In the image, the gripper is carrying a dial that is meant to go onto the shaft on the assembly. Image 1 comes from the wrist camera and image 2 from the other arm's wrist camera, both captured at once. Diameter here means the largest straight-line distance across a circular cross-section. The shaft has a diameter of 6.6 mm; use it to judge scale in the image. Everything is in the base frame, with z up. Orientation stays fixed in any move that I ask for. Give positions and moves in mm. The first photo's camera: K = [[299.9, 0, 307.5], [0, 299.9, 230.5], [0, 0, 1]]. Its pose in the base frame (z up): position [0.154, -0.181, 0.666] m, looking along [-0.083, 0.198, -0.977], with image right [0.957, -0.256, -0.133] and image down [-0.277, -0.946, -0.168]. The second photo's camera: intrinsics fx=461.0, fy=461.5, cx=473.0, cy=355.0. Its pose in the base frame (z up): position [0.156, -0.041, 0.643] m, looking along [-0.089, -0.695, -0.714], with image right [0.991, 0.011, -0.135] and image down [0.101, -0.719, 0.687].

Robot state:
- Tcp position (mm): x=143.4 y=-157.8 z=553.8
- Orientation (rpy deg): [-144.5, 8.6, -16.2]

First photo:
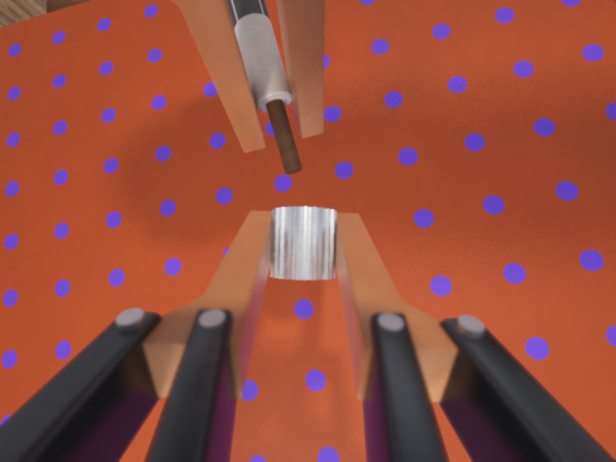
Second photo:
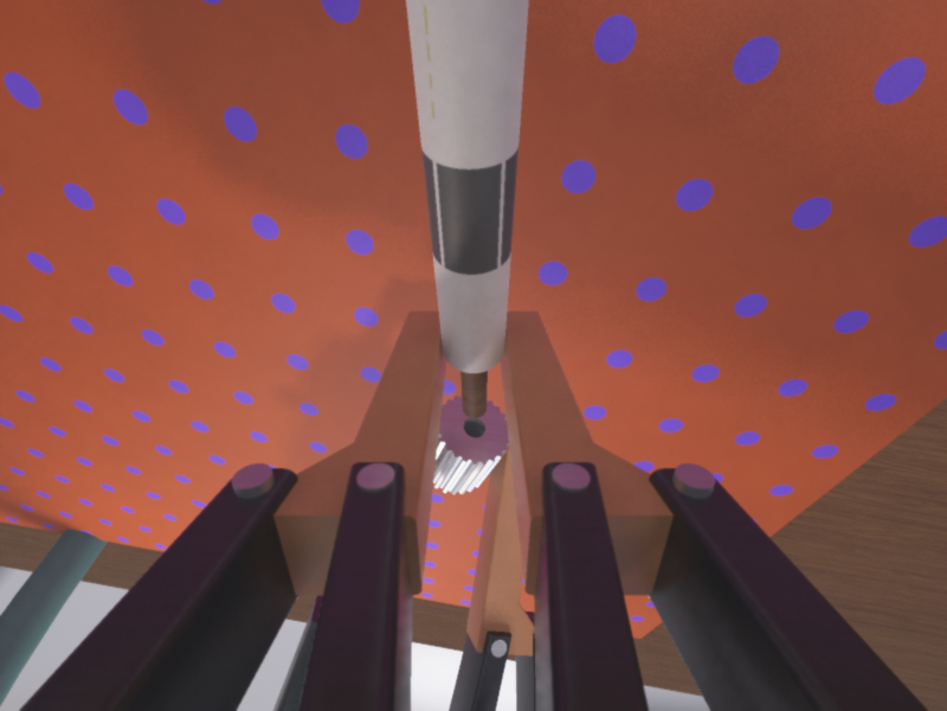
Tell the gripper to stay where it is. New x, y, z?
x=143.4 y=-157.8 z=553.8
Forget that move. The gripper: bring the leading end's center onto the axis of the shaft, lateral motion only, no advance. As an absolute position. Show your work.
Now at x=143.4 y=-157.8 z=553.8
Move by x=0.5 y=-0.3 z=1.8
x: 143.4 + 0.5 = 143.9
y: -157.8 - 0.3 = -158.1
z: 553.8 + 1.8 = 555.6
So: x=143.9 y=-158.1 z=555.6
